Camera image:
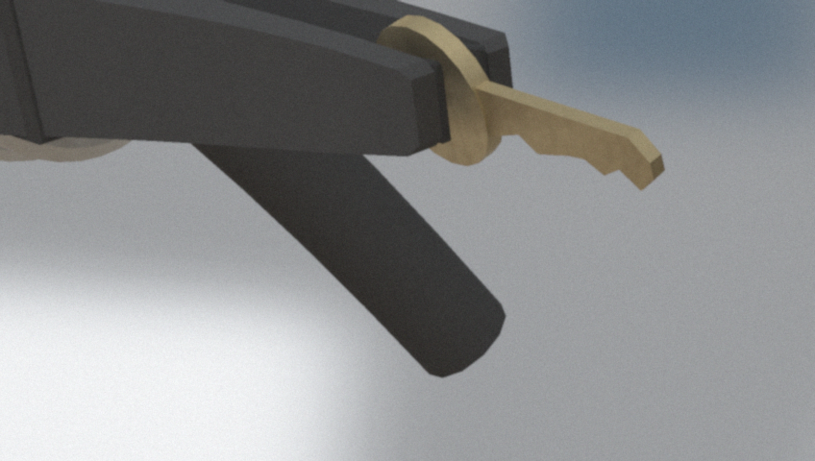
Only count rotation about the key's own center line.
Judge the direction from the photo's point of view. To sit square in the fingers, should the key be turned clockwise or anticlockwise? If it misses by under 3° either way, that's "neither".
clockwise
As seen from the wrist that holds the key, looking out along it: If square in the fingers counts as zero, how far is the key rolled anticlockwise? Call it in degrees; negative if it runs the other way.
-16.5
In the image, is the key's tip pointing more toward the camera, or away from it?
toward
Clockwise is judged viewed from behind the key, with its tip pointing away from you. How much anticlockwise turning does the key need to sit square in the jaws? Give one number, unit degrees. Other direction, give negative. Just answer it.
16.5
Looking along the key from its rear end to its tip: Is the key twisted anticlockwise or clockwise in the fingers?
clockwise
